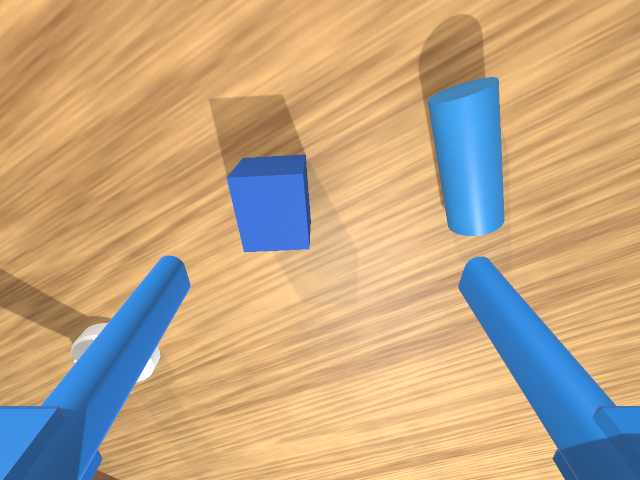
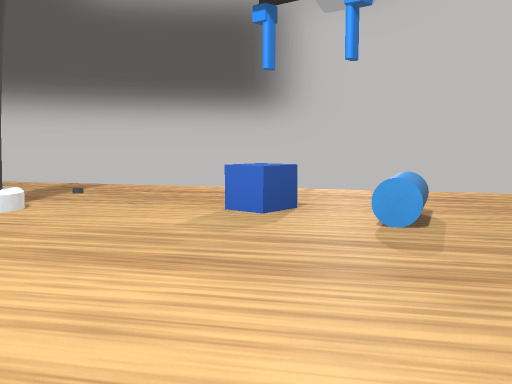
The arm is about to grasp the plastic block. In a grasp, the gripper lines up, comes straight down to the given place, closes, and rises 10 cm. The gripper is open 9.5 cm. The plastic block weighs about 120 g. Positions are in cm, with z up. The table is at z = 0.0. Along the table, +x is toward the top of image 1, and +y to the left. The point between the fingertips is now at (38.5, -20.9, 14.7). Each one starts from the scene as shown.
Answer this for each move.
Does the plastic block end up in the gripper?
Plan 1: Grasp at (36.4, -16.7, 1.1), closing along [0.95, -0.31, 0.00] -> Yes
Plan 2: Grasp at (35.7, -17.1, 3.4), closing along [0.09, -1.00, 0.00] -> Yes
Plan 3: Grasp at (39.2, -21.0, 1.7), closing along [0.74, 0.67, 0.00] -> No
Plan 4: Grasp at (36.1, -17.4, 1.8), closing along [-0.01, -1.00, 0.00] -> Yes
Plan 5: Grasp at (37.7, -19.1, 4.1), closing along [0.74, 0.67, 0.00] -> No
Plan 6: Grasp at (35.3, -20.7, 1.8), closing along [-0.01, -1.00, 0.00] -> No
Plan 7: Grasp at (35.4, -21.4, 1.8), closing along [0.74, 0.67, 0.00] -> No
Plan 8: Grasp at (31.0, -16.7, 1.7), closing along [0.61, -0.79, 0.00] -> No
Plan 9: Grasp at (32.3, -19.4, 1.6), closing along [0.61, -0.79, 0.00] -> No
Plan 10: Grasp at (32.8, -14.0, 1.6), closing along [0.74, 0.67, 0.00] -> No
